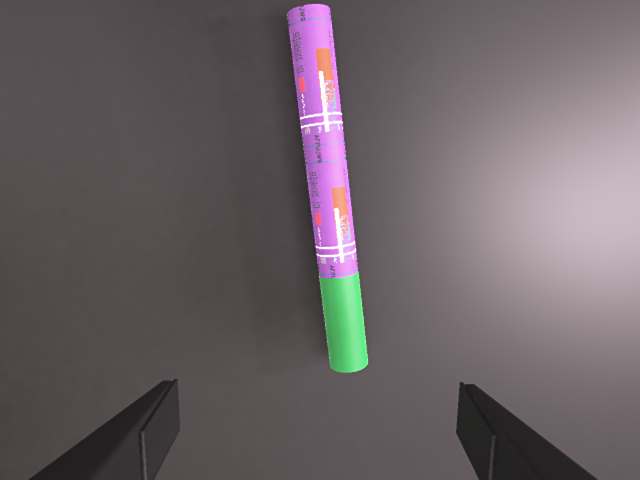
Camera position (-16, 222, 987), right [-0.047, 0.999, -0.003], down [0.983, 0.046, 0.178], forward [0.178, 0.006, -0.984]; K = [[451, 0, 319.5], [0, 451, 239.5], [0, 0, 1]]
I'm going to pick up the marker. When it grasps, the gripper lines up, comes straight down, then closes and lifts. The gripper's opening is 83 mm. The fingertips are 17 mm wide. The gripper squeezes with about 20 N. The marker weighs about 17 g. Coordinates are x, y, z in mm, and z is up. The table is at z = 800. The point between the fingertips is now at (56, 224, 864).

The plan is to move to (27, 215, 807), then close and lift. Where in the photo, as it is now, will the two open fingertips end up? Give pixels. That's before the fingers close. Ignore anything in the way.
(198, 263) and (400, 266)

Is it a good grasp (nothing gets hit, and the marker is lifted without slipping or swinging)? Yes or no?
Yes
